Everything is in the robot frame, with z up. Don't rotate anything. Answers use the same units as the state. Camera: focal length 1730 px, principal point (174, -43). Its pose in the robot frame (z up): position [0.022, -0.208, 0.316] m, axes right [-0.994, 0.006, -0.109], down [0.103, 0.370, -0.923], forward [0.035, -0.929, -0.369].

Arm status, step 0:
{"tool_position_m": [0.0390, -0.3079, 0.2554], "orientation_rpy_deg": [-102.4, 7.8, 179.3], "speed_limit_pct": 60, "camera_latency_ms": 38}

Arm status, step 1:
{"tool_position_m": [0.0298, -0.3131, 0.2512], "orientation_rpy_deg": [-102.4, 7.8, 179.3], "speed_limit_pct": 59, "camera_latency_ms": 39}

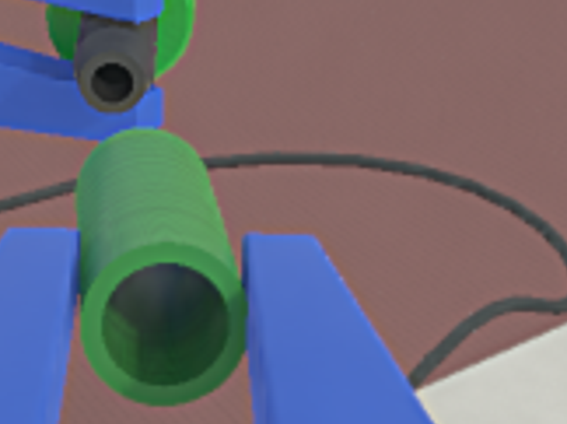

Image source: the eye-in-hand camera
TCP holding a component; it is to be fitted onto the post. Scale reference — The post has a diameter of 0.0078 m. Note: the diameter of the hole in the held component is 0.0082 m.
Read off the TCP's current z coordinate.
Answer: 0.2512

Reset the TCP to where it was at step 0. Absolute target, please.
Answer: [0.0390, -0.3079, 0.2554]

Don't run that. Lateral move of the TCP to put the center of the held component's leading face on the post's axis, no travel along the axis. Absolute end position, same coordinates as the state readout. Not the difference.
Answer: [0.0326, -0.3134, 0.2544]

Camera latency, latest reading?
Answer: 39 ms

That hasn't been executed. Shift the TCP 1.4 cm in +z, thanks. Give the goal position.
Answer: [0.0298, -0.3131, 0.2652]
